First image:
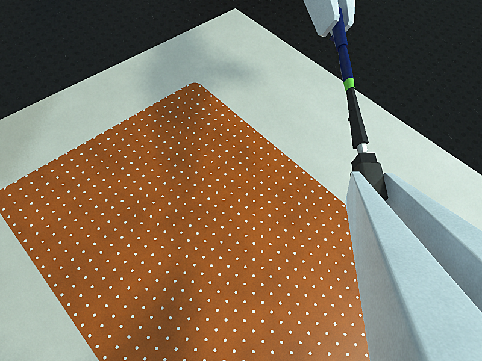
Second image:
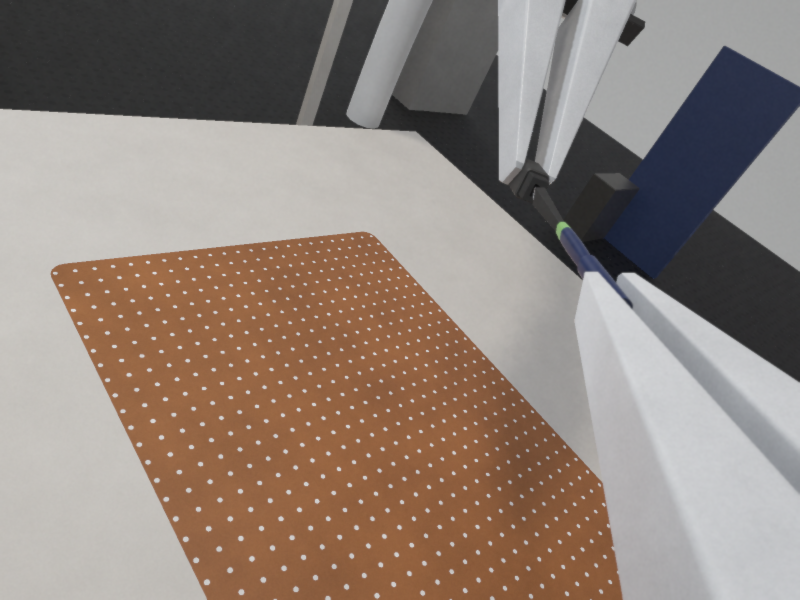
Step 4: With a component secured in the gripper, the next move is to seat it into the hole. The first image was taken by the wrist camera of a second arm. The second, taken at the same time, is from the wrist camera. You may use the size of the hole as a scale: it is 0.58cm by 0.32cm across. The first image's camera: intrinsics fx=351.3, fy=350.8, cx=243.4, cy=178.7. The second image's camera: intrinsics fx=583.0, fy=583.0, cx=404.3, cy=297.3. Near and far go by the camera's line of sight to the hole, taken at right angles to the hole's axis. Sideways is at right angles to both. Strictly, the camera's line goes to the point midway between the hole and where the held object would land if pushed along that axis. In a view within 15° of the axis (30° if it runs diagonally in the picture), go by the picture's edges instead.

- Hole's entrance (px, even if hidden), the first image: (362, 157)
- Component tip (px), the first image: (362, 153)
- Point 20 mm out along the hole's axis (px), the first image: (356, 123)
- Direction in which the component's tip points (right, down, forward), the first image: [0.03, 0.91, -0.41]
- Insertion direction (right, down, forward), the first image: [0.03, 0.91, -0.41]
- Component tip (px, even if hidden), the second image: (536, 192)
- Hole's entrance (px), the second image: (535, 191)
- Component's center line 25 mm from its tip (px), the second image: (551, 214)
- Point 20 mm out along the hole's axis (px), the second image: (547, 207)
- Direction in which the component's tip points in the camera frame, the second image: [-0.03, -0.48, 0.87]
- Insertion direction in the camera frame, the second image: [-0.03, -0.48, 0.87]
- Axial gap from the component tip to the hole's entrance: 2.1 mm
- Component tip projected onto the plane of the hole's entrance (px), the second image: (535, 191)
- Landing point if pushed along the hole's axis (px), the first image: (363, 157)
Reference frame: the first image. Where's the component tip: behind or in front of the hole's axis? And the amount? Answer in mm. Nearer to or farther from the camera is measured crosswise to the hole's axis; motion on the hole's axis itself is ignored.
0.2 mm behind
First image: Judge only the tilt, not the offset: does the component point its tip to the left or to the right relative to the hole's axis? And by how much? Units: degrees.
0°
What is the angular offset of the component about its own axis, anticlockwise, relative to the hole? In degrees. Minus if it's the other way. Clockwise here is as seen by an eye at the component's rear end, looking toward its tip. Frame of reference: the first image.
19
